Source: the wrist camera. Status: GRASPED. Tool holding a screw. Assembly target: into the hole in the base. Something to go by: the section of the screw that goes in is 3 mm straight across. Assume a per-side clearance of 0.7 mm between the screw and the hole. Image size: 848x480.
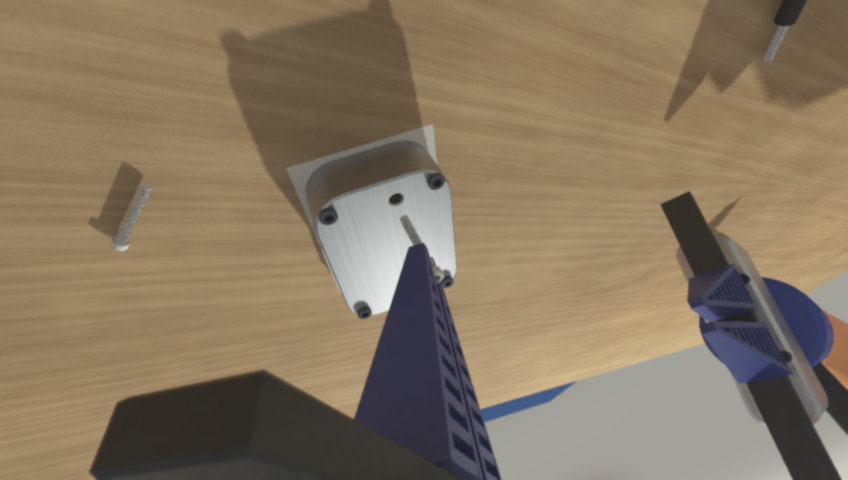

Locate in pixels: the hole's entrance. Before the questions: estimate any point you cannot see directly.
(396, 199)

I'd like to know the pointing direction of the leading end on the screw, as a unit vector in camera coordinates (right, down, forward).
[-0.36, -0.63, 0.69]

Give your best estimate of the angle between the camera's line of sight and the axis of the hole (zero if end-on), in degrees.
41°

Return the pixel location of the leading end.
(403, 218)

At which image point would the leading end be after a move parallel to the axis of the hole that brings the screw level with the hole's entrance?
(394, 200)

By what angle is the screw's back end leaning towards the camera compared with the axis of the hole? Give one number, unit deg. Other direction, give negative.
+2

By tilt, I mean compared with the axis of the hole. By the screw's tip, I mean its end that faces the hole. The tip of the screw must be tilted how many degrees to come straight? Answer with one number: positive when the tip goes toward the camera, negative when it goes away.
+2°

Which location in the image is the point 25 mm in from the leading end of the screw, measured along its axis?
(434, 275)

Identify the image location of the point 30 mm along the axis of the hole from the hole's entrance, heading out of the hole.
(430, 264)
